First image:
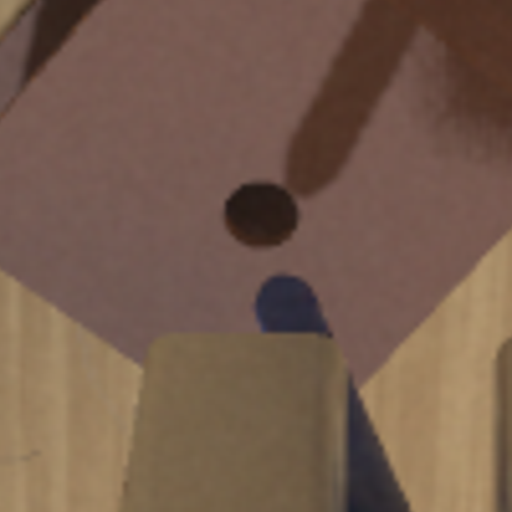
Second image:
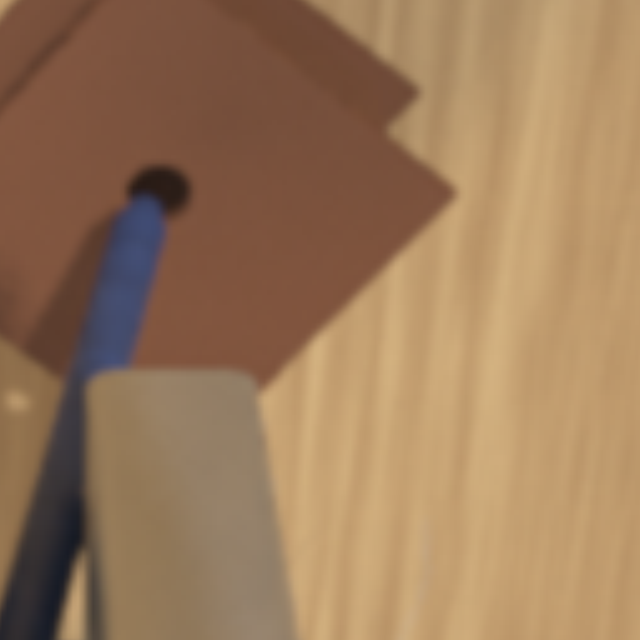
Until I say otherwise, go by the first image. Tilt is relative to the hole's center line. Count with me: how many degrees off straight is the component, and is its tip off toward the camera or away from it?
9 degrees, away from the camera.
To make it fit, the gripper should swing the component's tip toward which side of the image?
Right
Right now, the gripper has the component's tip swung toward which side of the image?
Left
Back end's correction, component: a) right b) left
b
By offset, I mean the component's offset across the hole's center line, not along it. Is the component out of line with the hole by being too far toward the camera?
No
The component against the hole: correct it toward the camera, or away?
toward the camera
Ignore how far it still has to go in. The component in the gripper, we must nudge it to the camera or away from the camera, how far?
To the camera, 1.8 mm.
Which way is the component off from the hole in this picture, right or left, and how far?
Right, 1.7 mm
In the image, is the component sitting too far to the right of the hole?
Yes
